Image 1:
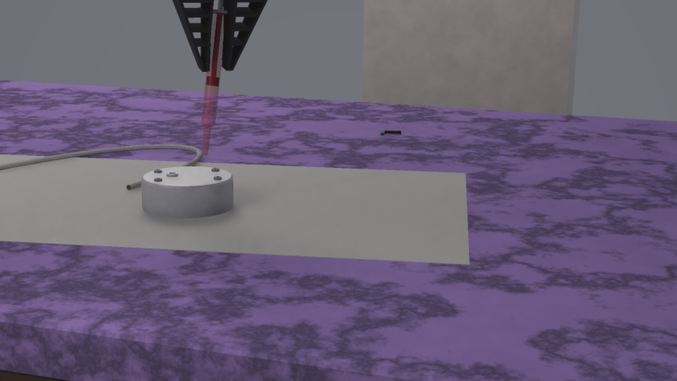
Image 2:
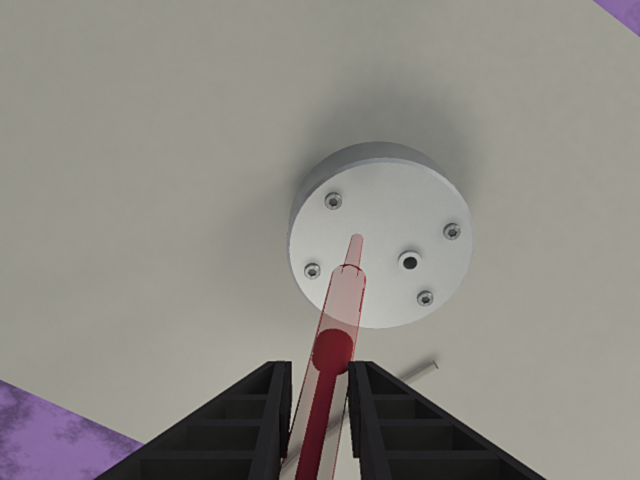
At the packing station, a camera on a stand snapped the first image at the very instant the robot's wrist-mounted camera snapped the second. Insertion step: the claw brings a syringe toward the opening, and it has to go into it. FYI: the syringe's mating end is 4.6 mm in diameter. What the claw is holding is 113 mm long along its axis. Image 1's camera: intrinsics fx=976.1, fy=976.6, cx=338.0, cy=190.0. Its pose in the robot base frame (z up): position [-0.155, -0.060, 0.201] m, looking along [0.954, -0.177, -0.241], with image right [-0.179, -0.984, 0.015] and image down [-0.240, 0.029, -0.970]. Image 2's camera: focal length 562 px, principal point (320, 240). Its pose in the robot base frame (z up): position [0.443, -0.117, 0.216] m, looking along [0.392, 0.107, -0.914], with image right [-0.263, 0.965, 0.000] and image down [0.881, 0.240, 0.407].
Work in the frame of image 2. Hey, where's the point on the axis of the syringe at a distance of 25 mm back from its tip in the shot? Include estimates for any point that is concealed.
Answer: (346, 286)

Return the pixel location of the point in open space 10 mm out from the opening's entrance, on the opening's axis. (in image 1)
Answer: (171, 159)

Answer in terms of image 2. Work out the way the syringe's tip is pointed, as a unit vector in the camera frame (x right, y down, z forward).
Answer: [0.16, -0.50, 0.85]

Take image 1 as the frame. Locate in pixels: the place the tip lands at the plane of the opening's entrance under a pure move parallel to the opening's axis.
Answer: (205, 175)

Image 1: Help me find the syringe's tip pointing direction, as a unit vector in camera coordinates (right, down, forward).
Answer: [-0.11, 0.99, 0.07]

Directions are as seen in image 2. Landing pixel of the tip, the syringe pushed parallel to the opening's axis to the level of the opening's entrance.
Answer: (354, 220)

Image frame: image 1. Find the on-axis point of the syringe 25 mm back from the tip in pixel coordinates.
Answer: (208, 118)

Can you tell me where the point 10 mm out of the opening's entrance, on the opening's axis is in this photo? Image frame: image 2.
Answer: (414, 277)

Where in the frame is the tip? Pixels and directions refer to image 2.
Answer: (357, 238)

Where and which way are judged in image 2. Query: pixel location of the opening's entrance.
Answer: (410, 263)

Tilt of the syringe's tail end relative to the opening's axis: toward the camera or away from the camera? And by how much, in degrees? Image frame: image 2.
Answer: 4° away

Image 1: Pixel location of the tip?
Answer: (204, 154)

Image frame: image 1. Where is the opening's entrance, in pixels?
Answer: (172, 173)

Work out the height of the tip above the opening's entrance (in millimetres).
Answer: 14.6

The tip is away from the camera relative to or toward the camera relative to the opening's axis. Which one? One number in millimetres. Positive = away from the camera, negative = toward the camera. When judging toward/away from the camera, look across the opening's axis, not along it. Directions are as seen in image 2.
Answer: -19.7

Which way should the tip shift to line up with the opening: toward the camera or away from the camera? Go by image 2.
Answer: Away

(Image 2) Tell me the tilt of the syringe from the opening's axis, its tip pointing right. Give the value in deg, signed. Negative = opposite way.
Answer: 11

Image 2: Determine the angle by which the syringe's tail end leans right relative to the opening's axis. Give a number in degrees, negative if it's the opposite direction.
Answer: -11
